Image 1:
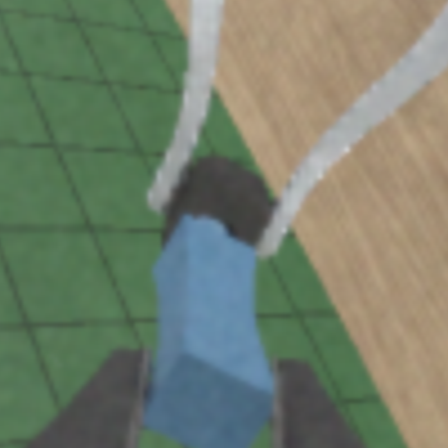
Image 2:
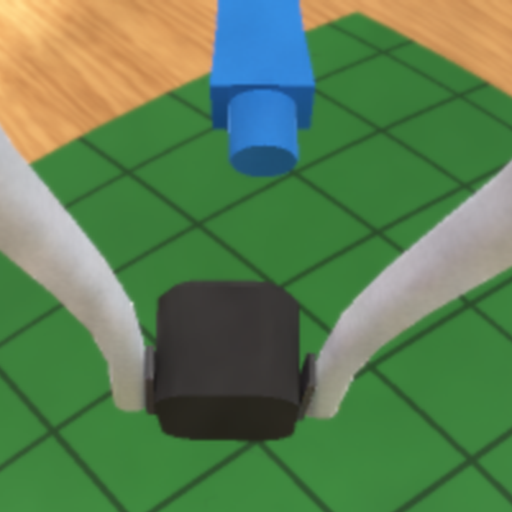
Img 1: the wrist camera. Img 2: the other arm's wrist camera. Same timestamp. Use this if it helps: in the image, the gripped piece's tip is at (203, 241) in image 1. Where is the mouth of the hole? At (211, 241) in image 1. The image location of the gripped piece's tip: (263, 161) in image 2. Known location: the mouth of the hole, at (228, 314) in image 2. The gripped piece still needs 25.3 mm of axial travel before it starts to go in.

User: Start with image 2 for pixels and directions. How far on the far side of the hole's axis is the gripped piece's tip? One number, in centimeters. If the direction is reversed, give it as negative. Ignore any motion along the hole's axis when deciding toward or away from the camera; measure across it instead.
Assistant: -0.72
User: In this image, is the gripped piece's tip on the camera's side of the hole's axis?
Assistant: Yes
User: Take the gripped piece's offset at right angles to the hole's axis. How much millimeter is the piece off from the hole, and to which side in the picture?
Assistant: 5.6 mm to the right
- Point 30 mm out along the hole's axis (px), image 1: (210, 289)
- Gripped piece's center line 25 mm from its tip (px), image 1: (205, 286)
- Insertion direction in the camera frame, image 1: [0.04, -0.44, 0.90]
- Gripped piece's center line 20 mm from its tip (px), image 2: (260, 67)
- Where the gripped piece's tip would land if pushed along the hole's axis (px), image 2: (263, 298)
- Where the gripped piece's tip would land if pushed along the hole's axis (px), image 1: (205, 205)
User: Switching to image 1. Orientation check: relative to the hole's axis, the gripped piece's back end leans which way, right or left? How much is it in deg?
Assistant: 1.4 degrees right
